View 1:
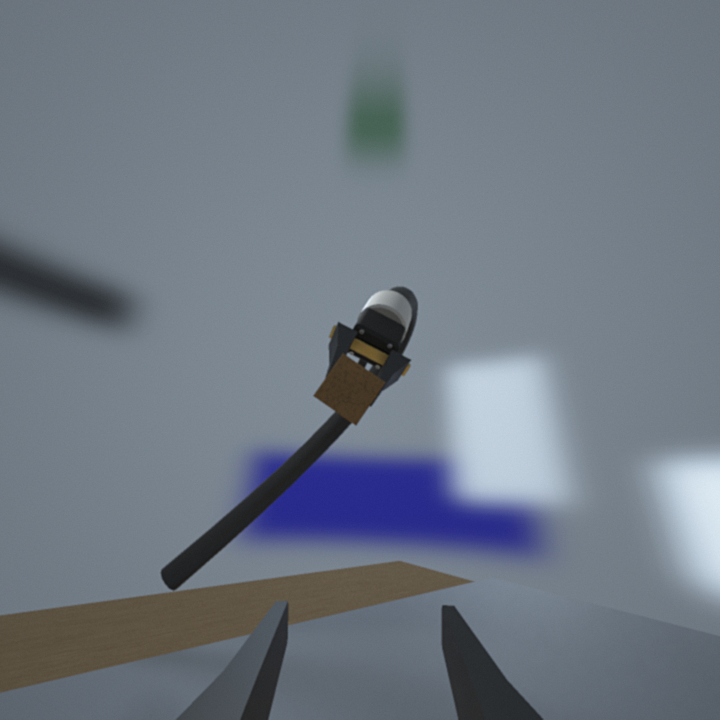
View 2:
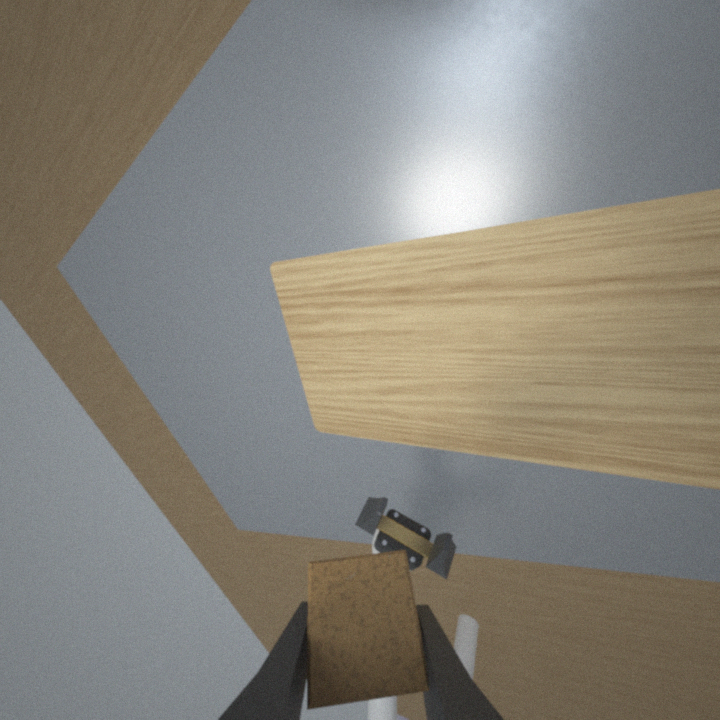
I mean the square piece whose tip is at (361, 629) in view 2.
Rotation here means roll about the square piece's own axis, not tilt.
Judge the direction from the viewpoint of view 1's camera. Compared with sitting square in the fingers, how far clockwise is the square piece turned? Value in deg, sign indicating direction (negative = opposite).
7

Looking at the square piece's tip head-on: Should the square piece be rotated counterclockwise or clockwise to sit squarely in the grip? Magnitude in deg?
Counterclockwise, 7°

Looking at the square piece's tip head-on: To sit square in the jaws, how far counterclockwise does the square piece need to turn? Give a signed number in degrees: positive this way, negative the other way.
7

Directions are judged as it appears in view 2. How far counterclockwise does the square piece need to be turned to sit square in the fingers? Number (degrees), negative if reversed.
-7
